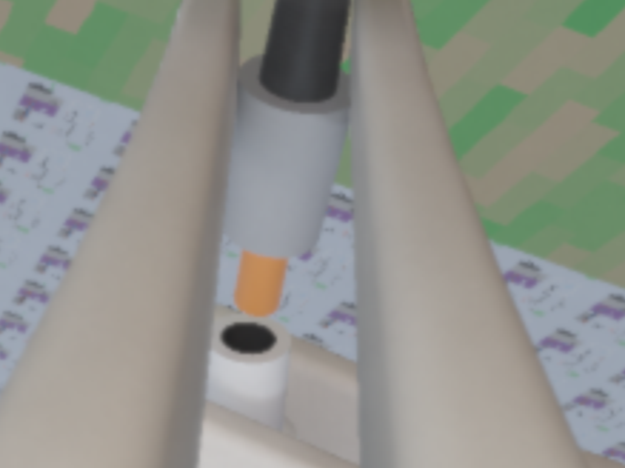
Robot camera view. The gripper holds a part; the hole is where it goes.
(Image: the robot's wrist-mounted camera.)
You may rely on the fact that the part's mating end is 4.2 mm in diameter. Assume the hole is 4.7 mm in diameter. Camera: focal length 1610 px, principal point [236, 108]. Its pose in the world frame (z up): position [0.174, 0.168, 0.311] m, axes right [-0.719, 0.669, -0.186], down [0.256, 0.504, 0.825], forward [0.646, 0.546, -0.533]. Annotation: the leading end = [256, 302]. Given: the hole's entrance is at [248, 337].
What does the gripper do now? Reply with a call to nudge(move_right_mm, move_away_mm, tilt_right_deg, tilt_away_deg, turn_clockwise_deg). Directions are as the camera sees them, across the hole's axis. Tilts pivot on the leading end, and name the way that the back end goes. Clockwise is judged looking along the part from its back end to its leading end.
nudge(-0.4, -1.5, -4, 4, 0)
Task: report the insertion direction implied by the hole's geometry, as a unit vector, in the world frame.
[0.57, 0.65, 0.51]
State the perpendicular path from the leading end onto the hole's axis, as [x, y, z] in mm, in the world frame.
[-0.3, -0.7, 1.3]
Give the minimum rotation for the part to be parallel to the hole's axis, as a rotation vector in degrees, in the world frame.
[1, -4, 4]
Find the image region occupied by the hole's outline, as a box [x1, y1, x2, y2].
[221, 322, 275, 353]
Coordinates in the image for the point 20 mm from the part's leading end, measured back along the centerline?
[292, 111]
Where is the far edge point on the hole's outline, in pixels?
[249, 322]
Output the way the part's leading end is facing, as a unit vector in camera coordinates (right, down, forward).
[-0.14, 0.85, 0.51]
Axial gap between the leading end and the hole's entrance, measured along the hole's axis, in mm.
2.8 mm
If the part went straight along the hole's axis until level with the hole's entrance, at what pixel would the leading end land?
[253, 328]
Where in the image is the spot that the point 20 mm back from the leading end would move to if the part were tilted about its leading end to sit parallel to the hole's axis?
[274, 100]
